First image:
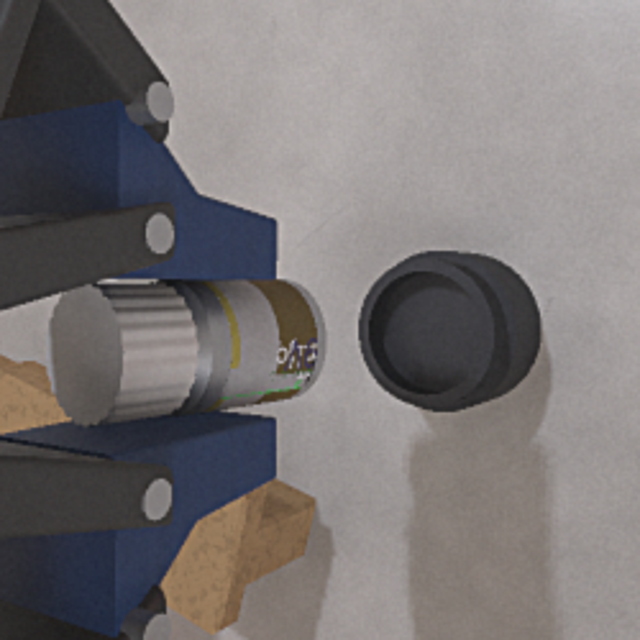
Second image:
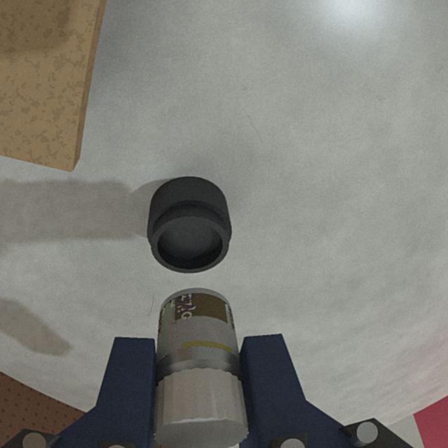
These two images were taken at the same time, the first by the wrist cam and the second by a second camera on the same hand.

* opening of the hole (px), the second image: [189, 247]
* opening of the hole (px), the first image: [422, 332]
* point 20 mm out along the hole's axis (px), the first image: [376, 338]
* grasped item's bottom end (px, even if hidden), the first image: [290, 338]
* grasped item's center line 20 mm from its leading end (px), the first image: [198, 345]
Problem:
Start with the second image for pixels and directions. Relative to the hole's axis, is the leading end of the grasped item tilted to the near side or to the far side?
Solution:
far side
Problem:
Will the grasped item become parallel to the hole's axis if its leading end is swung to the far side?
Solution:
no
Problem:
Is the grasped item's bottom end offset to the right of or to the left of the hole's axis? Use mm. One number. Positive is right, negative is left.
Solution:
0.9
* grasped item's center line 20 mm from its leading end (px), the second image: [198, 365]
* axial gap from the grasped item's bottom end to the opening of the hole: 35.2 mm
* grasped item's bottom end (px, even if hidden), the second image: [195, 309]
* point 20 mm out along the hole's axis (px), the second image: [191, 287]
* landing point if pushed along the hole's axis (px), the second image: [191, 230]
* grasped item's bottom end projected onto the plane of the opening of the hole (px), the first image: [385, 328]
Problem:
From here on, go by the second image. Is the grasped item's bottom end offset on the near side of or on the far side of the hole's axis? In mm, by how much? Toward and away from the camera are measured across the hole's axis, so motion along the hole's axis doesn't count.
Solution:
8.4 mm to the near side
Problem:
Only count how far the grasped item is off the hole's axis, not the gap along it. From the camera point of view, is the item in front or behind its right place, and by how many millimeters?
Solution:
In front, 8.4 mm
